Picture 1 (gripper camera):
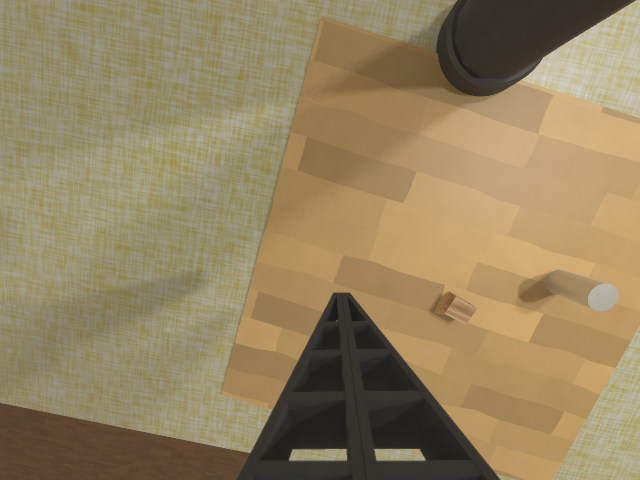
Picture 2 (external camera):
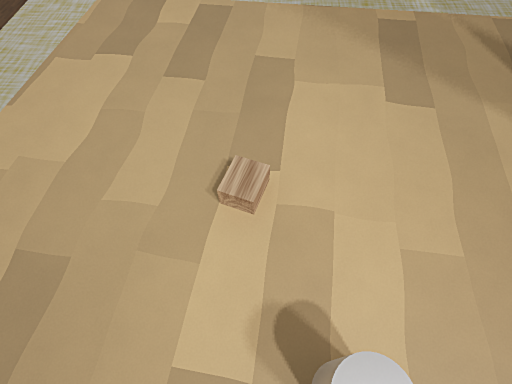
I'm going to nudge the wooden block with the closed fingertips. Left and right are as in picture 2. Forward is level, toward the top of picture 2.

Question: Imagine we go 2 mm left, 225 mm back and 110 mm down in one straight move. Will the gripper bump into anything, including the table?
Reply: Yes.
